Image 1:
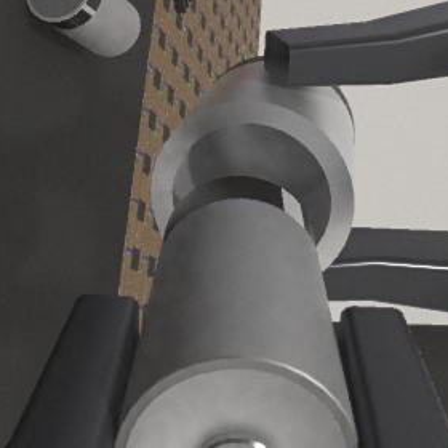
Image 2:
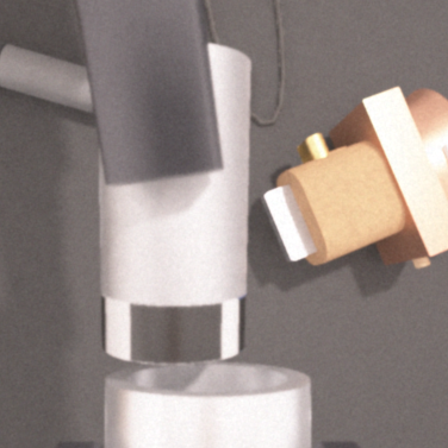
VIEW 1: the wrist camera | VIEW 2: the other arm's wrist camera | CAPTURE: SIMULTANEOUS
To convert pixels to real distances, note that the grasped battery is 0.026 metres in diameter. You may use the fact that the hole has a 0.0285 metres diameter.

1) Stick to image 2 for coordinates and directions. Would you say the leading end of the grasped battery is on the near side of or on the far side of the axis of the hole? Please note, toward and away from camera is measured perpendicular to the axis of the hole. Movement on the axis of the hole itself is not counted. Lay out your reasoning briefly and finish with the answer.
Image 2: tip at [173, 344], hole at [207, 376]
Image 1: tip at [238, 245], hole at [250, 200]
Let g be the gap along the axis, d the offset away from image 2's camera, and s the offset to the right in image 2
s ≈ -6.1 mm
In image 2 it looks 5.6 mm out along the axis: 0.99 g + 0.17 d + 0.01 s = 5.6
In image 1 it looks 0.8 mm across the axis (right is positive): -0.96 d - 0.28 s = 0.8
Solving: g = 5.6 mm, d = 0.9 mm
Answer: far side
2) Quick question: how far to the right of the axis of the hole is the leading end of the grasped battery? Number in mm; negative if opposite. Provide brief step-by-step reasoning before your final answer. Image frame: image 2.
Tip at [173, 344], hole at [207, 376]
Gap along the axis ≈ 5.6 mm
Pushed straight in, it lands at [173, 375]
Its miss has a component of 33.7 px left
Scale that way ≈ 5.49 px/mm
Offset = 33.7 / 5.49 = 6.1 mm
Answer: -6.1
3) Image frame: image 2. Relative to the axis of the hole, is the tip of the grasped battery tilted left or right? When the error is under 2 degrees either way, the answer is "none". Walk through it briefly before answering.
Tip at [173, 344]
20 mm back along its center line: [174, 236]
If it were straight, that would be at [173, 236]
The difference has a component of 0.8 px right
At about 5.51 px/mm, that's 0.8 / 5.51 = 0.1 mm
Its tail end leans asin(0.1 / 20) = 0° that way
Answer: none
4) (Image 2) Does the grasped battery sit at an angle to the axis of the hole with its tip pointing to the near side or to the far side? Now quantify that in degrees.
9 degrees to the far side
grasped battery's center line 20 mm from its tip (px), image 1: [238, 309]
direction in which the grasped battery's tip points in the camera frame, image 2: [-0.01, 0.99, 0.12]
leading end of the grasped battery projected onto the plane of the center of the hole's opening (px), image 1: [243, 231]
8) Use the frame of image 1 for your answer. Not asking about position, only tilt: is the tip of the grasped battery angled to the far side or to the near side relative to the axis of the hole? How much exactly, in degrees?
3 degrees to the far side
